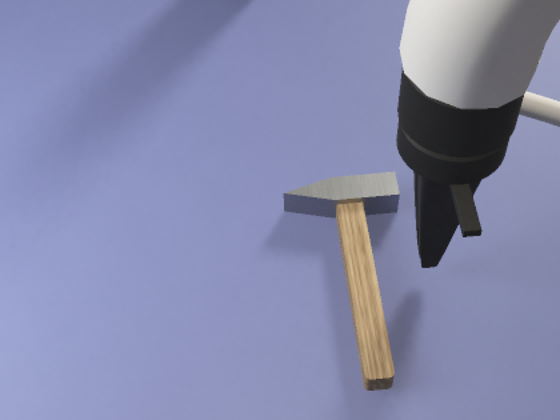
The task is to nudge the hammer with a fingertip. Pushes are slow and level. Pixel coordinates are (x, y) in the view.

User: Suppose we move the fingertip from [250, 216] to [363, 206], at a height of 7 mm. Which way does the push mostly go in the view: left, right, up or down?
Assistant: right

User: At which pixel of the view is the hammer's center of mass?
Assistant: [352, 205]

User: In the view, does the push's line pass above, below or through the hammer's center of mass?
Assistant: Through it

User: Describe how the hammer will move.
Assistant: It slides along with almost no turn.
